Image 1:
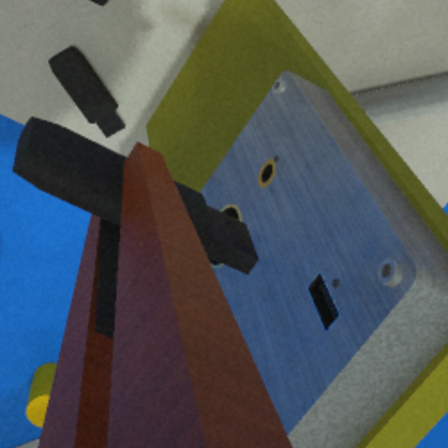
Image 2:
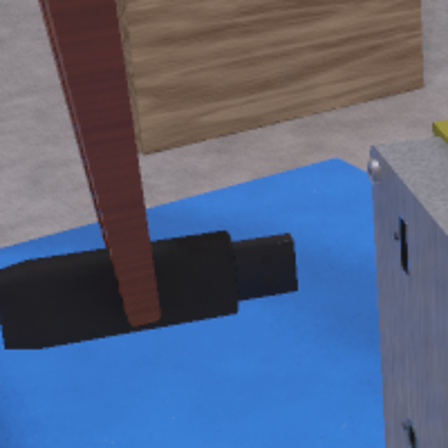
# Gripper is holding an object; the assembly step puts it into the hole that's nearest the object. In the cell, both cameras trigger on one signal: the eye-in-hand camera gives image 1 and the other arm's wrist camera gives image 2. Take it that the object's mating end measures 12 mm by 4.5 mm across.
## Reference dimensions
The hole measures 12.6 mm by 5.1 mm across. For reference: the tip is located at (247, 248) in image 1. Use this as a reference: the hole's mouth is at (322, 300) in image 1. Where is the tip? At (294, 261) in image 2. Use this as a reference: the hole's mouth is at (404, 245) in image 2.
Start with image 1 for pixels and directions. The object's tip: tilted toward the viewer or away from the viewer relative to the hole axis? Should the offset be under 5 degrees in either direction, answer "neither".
neither
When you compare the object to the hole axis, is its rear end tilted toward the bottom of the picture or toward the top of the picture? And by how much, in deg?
up, 1 degree
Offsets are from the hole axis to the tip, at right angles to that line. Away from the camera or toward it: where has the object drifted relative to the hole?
Toward it
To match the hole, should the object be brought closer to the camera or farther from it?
Farther
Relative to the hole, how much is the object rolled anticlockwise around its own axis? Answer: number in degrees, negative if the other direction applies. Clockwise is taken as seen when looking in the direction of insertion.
1
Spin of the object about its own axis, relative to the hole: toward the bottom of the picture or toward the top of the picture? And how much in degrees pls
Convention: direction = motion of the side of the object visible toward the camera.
up, 1 degree
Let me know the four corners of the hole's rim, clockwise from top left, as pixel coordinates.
(320, 272), (339, 314), (326, 331), (307, 288)
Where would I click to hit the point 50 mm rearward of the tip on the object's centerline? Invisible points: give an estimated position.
(40, 151)
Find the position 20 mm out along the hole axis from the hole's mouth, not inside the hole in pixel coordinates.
(247, 268)
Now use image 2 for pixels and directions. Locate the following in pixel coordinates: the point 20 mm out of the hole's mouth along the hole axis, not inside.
(308, 262)
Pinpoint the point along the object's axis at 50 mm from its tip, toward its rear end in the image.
(22, 306)
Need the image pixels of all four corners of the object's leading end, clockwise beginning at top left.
(289, 232), (294, 240), (298, 291), (294, 283)
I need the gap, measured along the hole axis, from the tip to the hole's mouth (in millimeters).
22.1 mm
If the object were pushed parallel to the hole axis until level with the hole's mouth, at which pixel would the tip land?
(399, 243)
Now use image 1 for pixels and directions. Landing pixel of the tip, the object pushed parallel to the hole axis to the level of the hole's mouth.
(330, 285)
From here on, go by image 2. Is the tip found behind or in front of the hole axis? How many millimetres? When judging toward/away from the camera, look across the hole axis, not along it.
behind, 3.7 mm
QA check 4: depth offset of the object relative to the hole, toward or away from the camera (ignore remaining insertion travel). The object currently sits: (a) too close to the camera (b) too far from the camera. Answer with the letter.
b
